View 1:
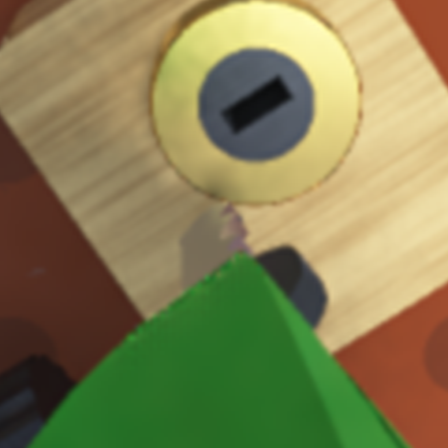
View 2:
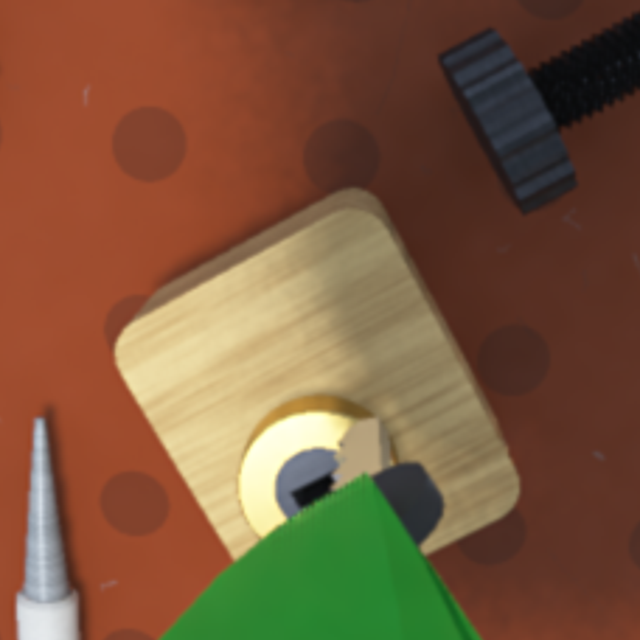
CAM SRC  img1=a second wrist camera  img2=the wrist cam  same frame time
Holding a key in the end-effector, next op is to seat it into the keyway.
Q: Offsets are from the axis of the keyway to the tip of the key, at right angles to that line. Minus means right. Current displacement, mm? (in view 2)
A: -6 mm
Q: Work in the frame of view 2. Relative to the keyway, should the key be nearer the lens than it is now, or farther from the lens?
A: Farther
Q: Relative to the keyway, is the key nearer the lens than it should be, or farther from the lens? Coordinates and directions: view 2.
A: Nearer
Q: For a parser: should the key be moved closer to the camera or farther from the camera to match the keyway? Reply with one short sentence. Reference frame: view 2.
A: It should be moved farther from the camera.
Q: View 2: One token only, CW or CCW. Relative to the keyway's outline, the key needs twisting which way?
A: CW
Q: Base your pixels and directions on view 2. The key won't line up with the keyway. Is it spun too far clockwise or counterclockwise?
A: It's spun 5° too far counterclockwise.
